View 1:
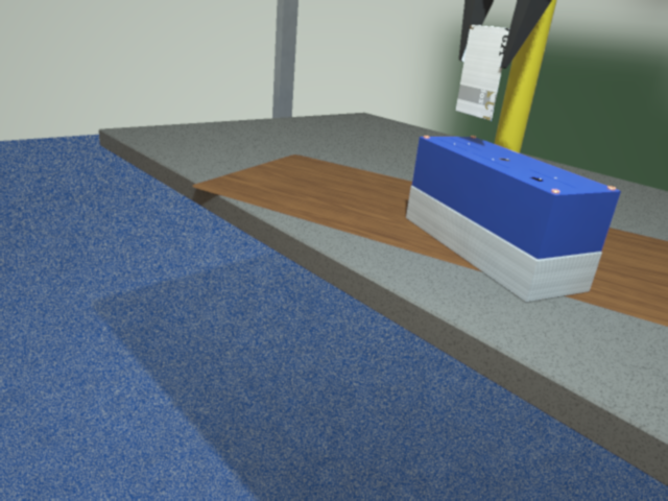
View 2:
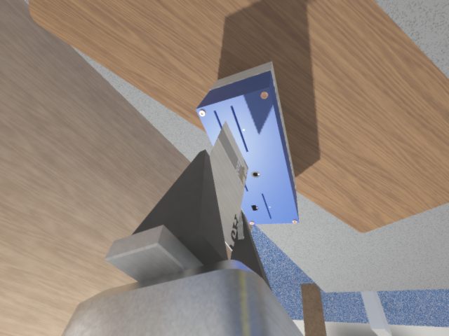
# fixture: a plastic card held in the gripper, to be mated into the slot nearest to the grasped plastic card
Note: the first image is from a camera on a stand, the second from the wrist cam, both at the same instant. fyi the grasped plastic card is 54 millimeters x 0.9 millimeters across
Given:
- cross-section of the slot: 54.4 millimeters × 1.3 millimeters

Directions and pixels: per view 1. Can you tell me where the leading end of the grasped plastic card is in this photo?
[472, 115]

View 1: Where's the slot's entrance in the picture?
[465, 144]

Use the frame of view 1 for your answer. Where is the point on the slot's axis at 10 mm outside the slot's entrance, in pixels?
[467, 134]

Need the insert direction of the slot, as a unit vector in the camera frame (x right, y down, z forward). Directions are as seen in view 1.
[-0.09, 0.91, 0.40]

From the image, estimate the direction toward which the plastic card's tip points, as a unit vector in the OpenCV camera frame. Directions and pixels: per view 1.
[-0.08, 0.91, 0.40]

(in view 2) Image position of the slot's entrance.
[240, 130]

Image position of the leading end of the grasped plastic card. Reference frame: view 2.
[237, 146]

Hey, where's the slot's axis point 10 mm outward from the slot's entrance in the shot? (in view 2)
[238, 135]

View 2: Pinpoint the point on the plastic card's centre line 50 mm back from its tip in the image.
[226, 184]

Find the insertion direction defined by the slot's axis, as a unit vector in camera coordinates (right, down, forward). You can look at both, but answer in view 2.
[0.21, -0.64, 0.74]

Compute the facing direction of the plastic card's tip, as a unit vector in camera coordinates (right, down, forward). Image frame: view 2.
[0.21, -0.64, 0.74]

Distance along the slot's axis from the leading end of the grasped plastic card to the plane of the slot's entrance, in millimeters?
30.5 mm

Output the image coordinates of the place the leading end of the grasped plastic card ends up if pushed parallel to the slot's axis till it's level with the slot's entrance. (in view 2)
[242, 129]

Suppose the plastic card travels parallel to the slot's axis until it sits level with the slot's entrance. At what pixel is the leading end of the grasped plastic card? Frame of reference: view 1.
[467, 144]

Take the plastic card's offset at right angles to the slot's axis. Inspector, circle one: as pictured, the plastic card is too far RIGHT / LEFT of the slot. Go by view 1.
Right
